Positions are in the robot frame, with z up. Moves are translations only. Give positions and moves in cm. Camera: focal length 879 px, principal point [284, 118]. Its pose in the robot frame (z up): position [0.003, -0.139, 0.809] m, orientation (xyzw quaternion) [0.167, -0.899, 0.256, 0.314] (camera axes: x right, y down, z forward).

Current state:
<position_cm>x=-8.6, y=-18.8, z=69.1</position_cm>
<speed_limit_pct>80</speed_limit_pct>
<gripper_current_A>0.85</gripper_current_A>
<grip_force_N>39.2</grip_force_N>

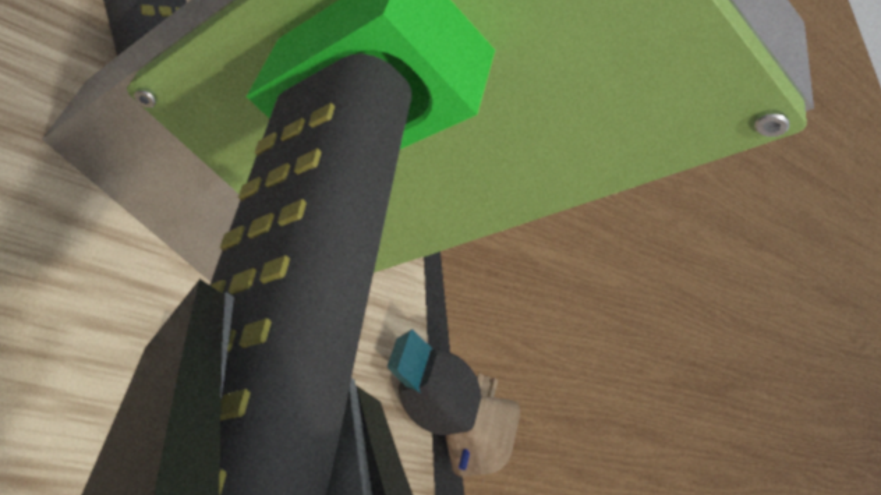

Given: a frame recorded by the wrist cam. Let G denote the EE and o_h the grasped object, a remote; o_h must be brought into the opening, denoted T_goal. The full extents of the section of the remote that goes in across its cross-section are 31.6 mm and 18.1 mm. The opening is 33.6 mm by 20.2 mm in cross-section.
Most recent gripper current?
0.85 A
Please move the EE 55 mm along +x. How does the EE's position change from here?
x=5.5, y=0.0, z=0.0
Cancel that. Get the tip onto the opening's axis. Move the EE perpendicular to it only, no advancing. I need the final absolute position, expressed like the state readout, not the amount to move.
x=-9.0, y=-18.7, z=69.1
